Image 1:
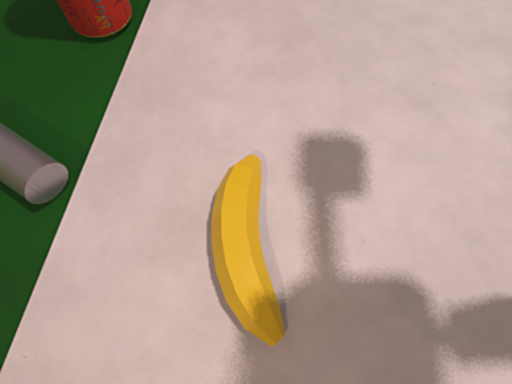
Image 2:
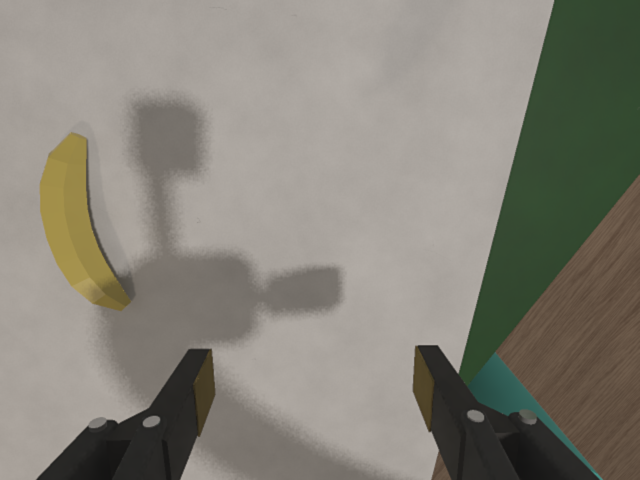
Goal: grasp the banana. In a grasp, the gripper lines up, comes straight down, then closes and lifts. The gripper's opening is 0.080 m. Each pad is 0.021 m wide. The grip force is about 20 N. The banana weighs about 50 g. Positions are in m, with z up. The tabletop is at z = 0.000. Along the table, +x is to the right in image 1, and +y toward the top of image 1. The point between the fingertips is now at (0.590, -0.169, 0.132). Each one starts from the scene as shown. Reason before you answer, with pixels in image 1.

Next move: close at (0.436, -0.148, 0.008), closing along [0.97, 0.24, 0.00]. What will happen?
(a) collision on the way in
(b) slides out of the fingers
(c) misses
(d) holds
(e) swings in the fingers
Open fingertips: (180, 277) and (308, 246)
Their height above the table: 0.008 m
Way in: clear.
The fingers overlap it by 0.018 m from their tips.
Width at the pads: 0.030 m
Once gripped, the pads press on it head-on.
Weight: about 50 g
Center of mass: (242, 239), 0.015 m horizontally from the middle of where it's gripped
The pads can hold that.
Answer: d

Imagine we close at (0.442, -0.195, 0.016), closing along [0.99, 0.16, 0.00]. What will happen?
Open fingertips: (180, 356) and (327, 331)
Their height above the table: 0.016 m
Way in: clear.
The fingers overlap it by 0.003 m from their tips.
They meet a corner or a slope.
That's too steep for friction to hold.
Answer: It slips out as the fingers close.
